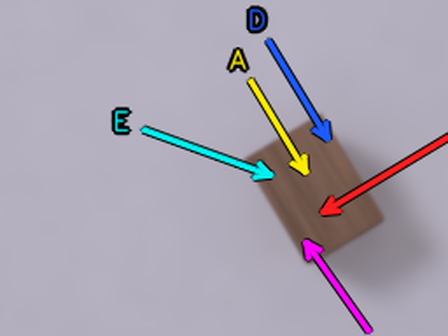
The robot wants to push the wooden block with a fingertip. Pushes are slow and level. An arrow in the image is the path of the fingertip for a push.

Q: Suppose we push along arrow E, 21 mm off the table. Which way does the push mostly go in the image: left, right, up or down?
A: right

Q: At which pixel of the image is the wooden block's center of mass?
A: [317, 193]

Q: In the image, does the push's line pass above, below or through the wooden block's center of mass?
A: Through it

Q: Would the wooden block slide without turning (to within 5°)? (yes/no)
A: yes
